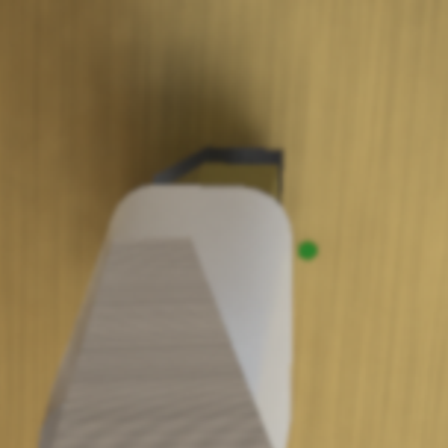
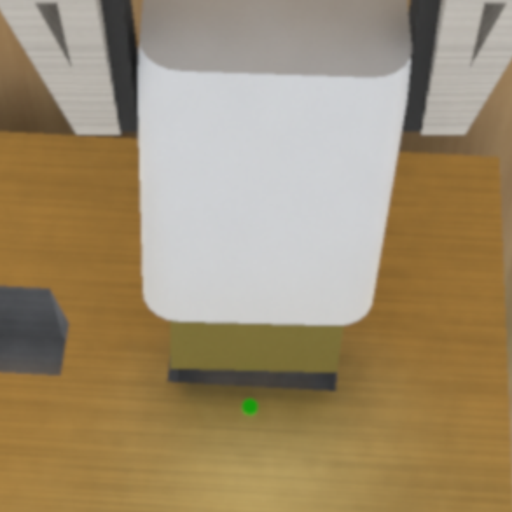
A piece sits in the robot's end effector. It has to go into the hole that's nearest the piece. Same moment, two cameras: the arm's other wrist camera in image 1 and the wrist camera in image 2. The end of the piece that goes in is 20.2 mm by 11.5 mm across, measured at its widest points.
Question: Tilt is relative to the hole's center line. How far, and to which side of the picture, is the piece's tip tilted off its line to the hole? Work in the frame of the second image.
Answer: 3° to the left

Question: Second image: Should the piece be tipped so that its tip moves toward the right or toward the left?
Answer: Its tip should move toward the right.

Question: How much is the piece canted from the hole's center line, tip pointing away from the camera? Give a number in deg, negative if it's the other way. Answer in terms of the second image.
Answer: -8

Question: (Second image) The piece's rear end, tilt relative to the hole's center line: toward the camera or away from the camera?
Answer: Away

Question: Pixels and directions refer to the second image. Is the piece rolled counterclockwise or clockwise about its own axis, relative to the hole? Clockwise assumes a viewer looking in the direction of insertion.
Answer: Counterclockwise

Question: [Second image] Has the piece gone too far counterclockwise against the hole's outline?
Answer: Yes
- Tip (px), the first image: (218, 262)
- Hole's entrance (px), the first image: (215, 247)
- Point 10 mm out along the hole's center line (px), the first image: (218, 296)
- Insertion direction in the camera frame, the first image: [-0.03, -0.54, 0.84]
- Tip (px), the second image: (253, 332)
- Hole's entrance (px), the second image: (254, 342)
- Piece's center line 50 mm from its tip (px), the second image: (274, 37)
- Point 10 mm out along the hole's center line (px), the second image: (254, 304)
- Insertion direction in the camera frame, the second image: [0.00, 0.57, 0.82]
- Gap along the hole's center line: 3.0 mm
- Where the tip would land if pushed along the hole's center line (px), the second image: (254, 343)
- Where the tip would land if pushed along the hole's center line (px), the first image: (217, 248)

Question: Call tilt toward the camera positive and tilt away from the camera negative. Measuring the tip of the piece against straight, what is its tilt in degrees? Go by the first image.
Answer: -3°
